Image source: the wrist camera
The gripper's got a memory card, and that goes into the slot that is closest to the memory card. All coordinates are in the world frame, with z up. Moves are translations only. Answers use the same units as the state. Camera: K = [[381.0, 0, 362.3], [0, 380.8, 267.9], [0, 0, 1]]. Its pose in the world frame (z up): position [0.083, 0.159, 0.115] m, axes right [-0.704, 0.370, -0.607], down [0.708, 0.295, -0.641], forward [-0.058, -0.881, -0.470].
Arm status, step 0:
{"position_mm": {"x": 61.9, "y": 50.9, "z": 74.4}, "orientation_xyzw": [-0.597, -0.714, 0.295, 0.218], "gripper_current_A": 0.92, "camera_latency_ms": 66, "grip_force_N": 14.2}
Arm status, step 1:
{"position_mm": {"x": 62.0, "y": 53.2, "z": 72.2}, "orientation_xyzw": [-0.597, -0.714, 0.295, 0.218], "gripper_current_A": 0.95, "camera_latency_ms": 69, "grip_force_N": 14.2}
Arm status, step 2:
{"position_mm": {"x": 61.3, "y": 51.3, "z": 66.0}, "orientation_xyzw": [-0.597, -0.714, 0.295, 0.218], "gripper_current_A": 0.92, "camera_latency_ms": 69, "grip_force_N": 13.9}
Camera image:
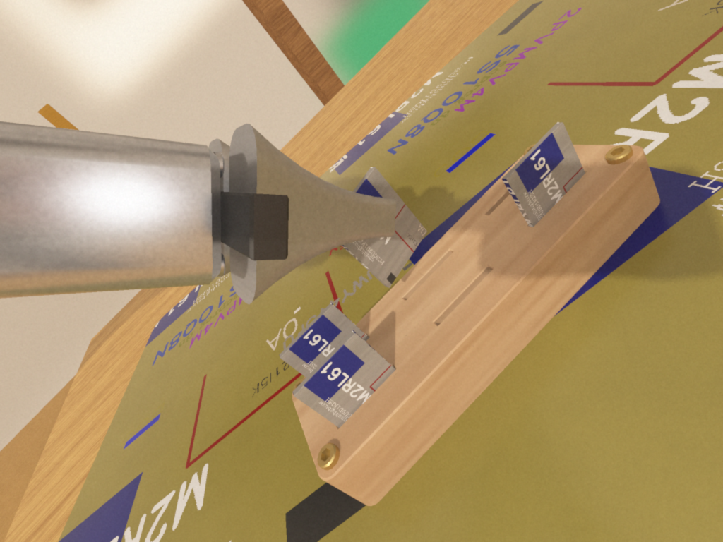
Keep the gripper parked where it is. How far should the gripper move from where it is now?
{"x": 0.0, "y": 0.0, "z": 0.0}
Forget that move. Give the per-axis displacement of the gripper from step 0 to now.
{"x": -0.6, "y": 0.4, "z": -8.4}
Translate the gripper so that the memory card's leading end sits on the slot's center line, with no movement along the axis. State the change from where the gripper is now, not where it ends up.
{"x": -2.2, "y": 0.2, "z": 0.0}
